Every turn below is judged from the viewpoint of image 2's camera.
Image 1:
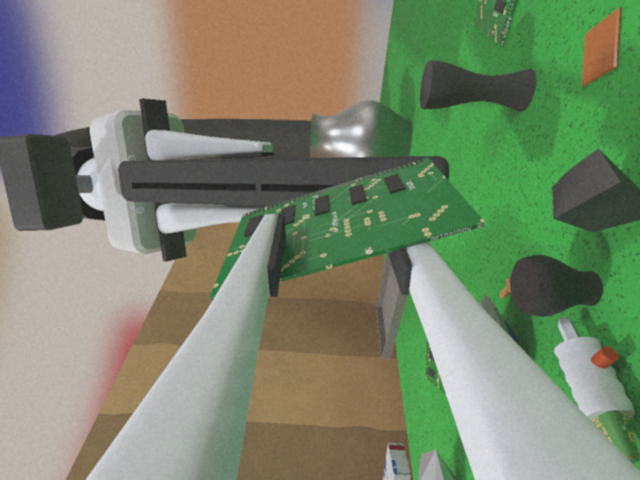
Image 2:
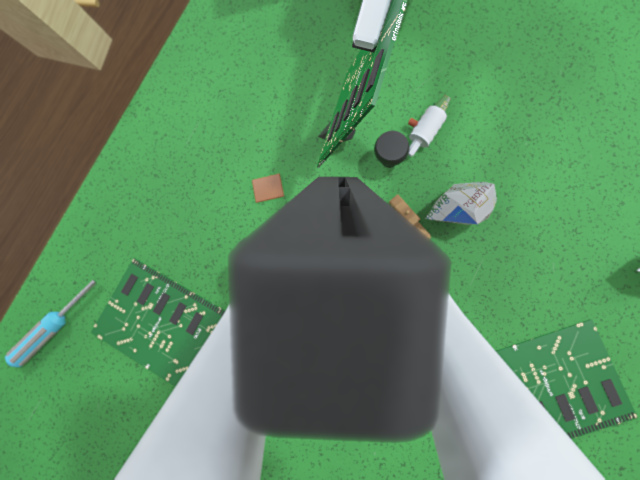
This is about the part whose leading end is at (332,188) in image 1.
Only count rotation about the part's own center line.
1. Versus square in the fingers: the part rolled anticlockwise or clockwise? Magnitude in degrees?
17° clockwise

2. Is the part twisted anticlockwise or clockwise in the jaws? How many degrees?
17° clockwise
